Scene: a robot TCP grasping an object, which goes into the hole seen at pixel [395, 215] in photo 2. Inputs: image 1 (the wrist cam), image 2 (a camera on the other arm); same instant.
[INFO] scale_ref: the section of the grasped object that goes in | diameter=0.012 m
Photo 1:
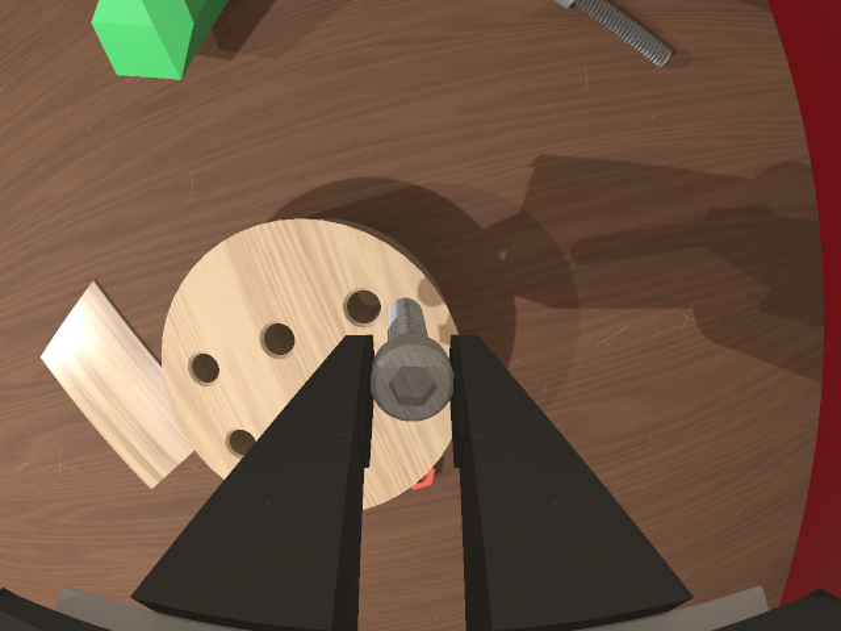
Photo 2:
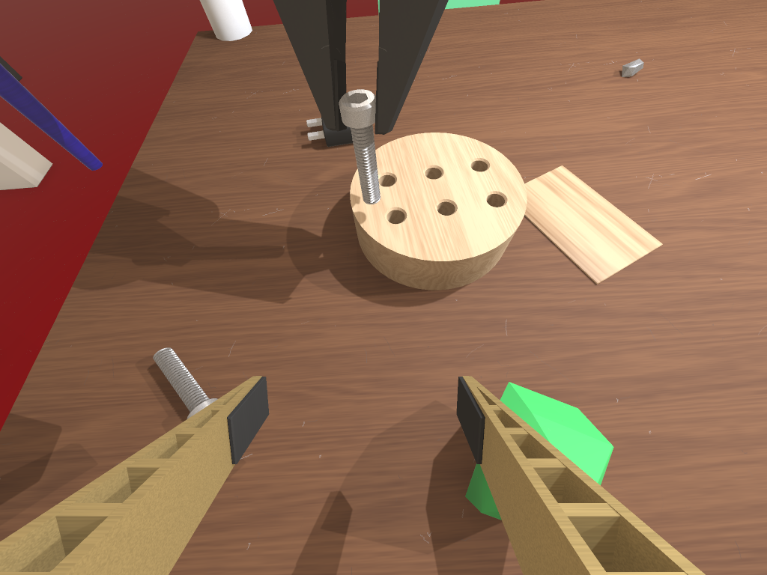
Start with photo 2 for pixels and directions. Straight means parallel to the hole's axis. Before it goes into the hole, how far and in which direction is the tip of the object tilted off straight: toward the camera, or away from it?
3° toward the camera

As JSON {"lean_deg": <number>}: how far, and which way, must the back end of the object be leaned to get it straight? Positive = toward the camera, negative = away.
{"lean_deg": 3}

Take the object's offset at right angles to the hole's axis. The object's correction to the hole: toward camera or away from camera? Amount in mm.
Toward camera, 3.2 mm.

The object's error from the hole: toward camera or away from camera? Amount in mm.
Away from camera, 3.2 mm.

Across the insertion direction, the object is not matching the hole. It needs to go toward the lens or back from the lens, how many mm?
Toward the lens, 3.2 mm.

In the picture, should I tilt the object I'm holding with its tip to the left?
Yes

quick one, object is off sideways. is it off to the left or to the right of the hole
to the left

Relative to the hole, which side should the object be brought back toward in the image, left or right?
Right
